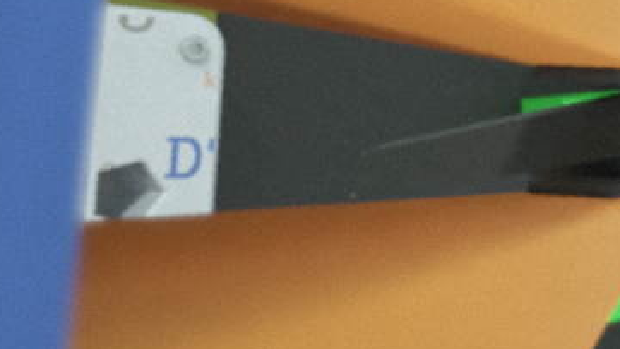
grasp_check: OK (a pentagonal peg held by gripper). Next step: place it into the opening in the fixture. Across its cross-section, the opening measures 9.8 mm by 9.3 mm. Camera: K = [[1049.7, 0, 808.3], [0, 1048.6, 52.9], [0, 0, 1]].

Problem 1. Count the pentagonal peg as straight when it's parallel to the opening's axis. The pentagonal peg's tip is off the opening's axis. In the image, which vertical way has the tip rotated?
Down
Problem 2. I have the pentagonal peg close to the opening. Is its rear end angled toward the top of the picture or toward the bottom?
Top
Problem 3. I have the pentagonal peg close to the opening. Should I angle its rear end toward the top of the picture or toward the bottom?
Bottom
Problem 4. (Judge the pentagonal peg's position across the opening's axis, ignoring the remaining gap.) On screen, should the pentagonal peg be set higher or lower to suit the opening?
lower
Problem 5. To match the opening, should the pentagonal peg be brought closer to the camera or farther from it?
Farther
